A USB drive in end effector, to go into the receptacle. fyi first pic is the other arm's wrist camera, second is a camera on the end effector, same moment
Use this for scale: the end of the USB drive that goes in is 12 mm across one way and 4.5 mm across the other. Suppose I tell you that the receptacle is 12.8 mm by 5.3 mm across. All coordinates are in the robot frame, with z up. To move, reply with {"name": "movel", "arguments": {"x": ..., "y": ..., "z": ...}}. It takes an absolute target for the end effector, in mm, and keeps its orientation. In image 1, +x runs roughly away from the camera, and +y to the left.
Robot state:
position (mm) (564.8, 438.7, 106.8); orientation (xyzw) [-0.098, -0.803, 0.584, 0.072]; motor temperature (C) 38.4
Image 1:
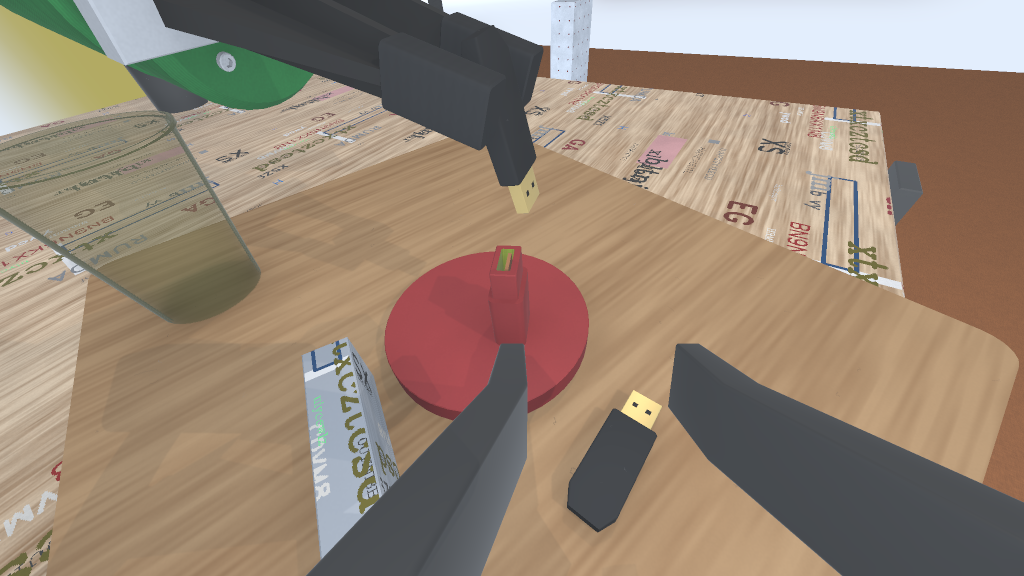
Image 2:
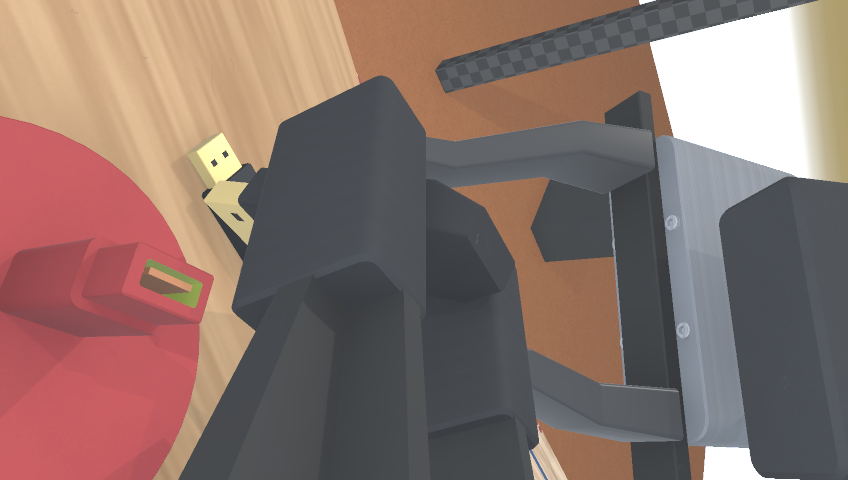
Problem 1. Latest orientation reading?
[-0.098, -0.803, 0.584, 0.072]

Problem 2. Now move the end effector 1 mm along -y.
{"name": "movel", "arguments": {"x": 564.8, "y": 437.7, "z": 106.8}}

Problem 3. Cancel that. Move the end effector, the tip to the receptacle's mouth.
{"name": "movel", "arguments": {"x": 558.3, "y": 447.5, "z": 86.4}}
